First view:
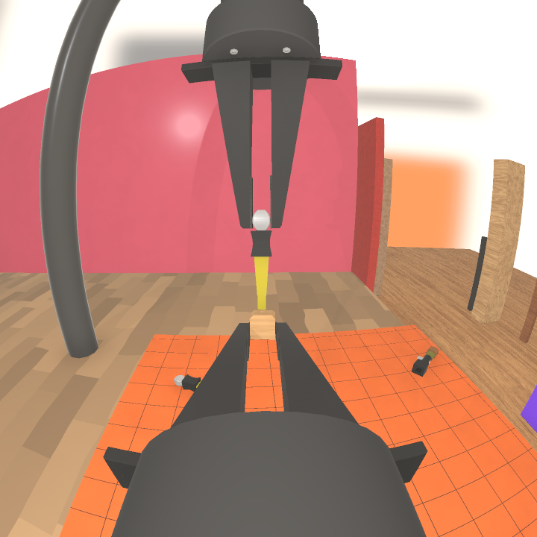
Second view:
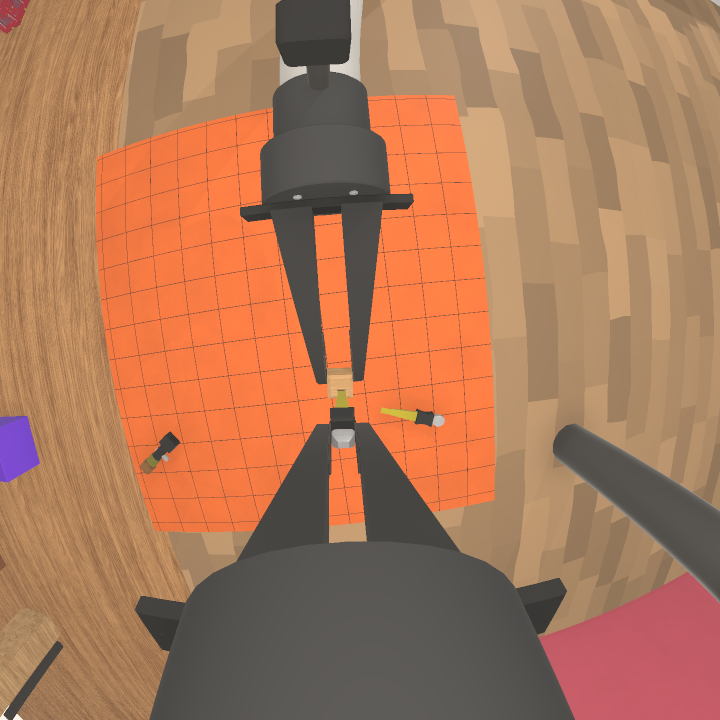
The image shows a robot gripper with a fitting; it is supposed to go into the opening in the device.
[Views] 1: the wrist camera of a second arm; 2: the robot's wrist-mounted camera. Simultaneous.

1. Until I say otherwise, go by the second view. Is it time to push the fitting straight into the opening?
Yes. It's lined up and straight, so slide it straight in.
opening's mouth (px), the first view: [261, 311]
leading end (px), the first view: [261, 309]
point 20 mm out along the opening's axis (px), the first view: [261, 282]
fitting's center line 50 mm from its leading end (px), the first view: [261, 233]
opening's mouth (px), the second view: [341, 391]
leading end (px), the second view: [341, 392]
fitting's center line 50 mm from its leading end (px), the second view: [342, 430]
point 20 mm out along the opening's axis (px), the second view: [342, 404]
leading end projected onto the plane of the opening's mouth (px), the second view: [341, 391]
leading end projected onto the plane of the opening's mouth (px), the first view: [261, 311]
